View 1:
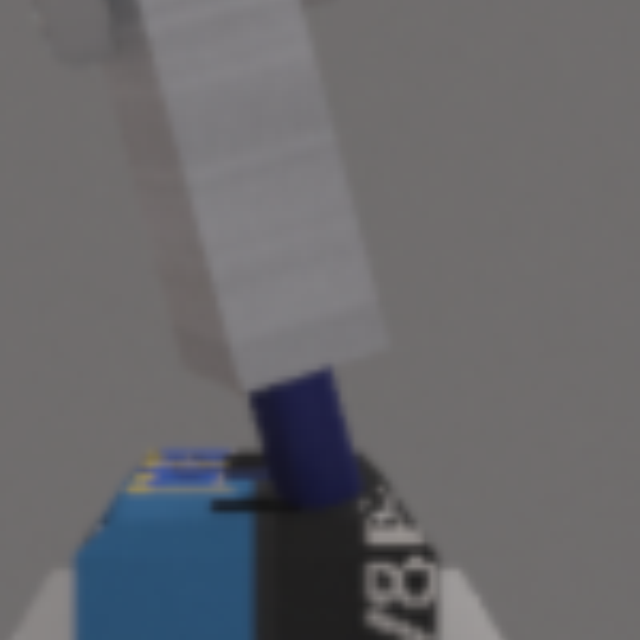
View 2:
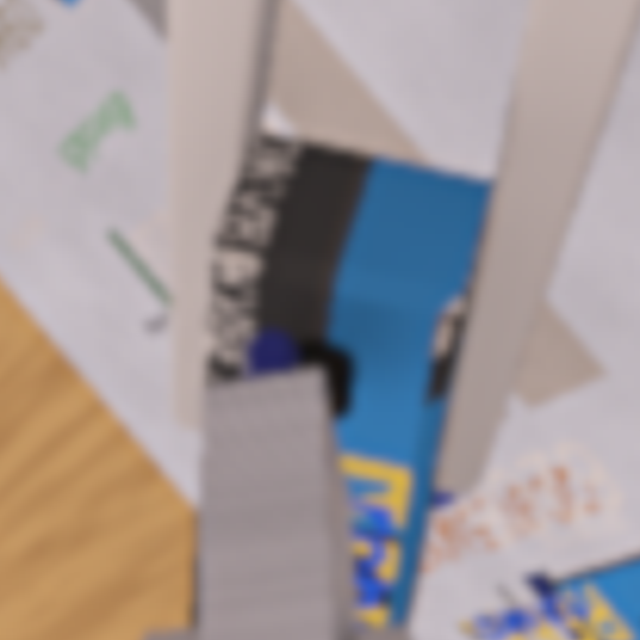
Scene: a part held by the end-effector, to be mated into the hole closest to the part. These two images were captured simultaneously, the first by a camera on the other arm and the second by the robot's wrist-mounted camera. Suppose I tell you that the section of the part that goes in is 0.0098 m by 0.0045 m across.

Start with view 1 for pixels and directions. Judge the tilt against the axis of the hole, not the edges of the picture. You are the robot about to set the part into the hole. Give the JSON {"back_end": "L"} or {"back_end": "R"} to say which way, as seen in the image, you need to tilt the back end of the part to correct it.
{"back_end": "R"}
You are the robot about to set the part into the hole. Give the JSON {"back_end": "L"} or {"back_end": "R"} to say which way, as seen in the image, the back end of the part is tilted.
{"back_end": "L"}
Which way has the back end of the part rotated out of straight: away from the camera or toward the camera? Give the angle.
Toward the camera, 9°
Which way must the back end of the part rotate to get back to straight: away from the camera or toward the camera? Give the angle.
Away from the camera, 9°
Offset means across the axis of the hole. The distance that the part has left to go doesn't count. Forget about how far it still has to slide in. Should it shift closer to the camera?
No
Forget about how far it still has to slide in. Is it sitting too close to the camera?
Yes
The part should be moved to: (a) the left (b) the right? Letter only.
a
